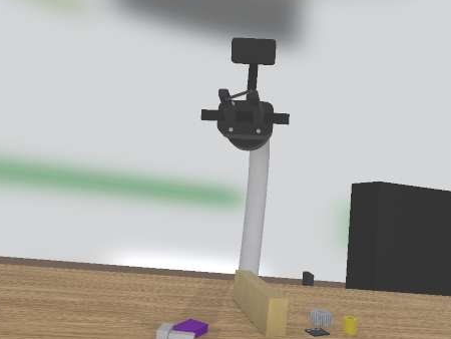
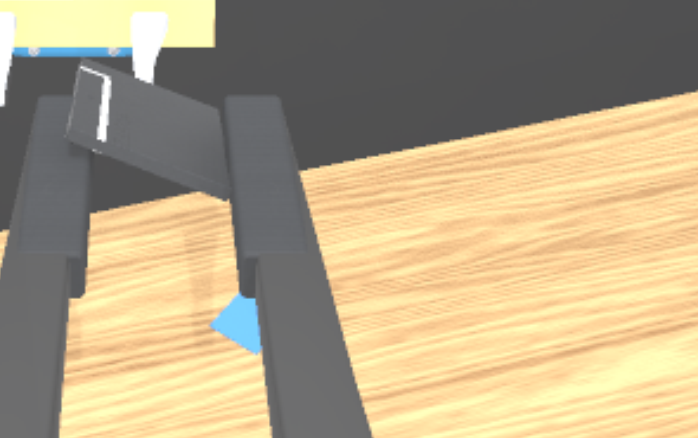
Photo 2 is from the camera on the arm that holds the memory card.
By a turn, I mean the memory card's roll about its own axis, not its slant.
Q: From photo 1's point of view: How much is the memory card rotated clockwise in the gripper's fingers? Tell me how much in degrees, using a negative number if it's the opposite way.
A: -21.2

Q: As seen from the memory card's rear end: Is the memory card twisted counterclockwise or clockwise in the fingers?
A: clockwise

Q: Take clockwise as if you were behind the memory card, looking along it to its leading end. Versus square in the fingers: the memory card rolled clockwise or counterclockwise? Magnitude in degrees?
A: clockwise, 21.2 degrees
